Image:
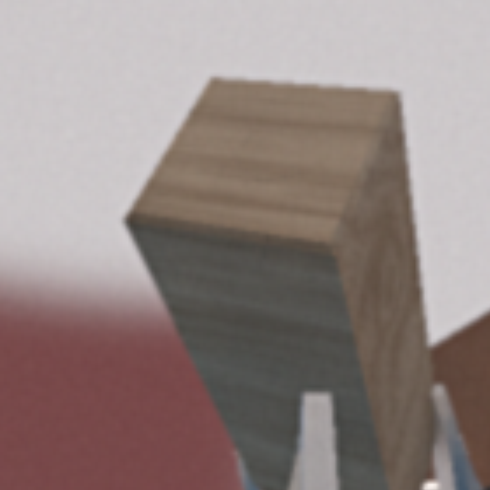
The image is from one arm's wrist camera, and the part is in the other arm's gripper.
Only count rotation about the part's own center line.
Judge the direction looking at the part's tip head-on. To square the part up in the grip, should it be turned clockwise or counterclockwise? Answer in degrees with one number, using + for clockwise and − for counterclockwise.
-29
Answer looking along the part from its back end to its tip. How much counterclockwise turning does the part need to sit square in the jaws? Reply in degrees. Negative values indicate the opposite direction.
-29
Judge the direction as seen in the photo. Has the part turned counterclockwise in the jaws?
No
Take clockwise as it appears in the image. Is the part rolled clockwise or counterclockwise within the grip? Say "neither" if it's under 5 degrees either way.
Clockwise
